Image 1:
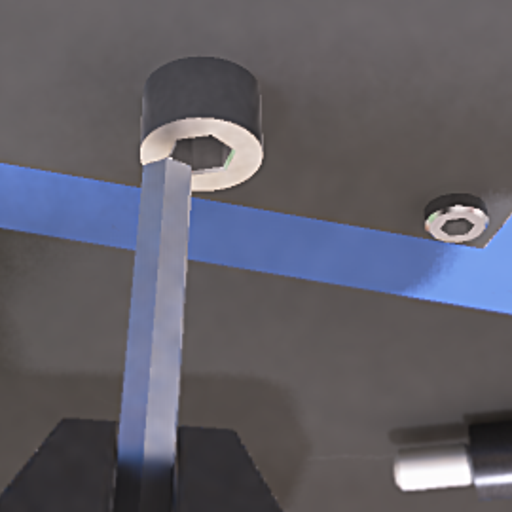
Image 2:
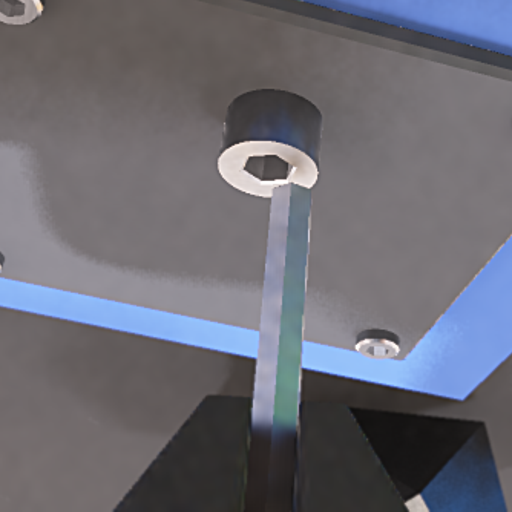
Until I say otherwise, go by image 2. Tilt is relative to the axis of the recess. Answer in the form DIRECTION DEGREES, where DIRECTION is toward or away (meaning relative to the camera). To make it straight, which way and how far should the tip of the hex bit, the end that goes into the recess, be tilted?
toward 2
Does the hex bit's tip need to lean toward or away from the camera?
It needs to lean toward the camera.
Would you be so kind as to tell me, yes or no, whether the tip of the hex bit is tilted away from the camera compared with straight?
Yes
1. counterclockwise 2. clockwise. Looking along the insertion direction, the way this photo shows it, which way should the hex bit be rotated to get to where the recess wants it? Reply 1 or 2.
2
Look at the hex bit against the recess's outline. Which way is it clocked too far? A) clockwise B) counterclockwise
B
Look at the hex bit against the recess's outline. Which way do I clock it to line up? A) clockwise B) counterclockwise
A
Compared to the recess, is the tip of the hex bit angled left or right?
Left.
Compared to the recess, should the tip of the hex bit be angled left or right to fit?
Right.
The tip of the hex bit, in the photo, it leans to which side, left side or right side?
left
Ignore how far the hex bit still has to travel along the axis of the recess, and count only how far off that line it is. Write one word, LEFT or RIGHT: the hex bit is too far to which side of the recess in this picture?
RIGHT
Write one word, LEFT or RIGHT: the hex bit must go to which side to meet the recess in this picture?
LEFT
